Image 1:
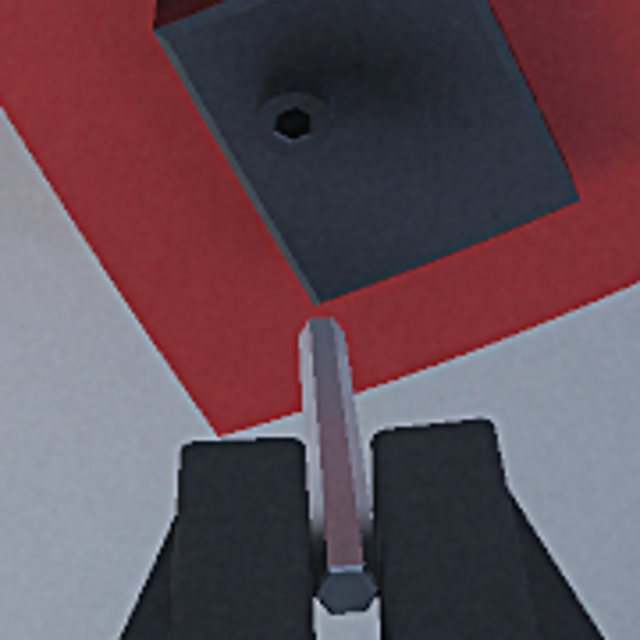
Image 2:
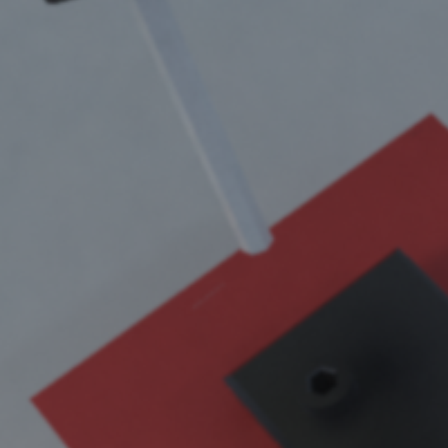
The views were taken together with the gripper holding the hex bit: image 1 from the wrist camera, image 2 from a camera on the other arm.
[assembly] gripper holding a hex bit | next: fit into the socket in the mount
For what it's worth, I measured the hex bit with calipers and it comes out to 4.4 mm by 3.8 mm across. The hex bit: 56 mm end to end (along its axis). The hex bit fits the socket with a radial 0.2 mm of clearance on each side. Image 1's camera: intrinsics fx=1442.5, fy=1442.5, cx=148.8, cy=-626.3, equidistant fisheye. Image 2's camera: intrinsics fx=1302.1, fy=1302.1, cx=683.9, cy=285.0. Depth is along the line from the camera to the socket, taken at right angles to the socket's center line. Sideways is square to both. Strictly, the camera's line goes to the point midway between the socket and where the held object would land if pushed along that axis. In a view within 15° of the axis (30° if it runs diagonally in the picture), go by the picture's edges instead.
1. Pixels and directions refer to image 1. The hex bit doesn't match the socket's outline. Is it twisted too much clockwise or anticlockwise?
clockwise
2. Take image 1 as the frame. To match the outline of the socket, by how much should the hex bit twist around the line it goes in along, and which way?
Anticlockwise, 21°.
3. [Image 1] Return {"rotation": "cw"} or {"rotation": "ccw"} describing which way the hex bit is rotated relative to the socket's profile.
{"rotation": "cw"}
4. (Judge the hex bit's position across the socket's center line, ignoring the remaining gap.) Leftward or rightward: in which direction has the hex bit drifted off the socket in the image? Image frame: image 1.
Rightward
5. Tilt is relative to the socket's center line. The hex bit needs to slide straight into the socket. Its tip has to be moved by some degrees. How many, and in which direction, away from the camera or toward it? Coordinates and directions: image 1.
22 degrees, toward the camera.
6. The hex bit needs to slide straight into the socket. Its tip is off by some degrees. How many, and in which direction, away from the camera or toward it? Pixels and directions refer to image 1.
22 degrees, away from the camera.
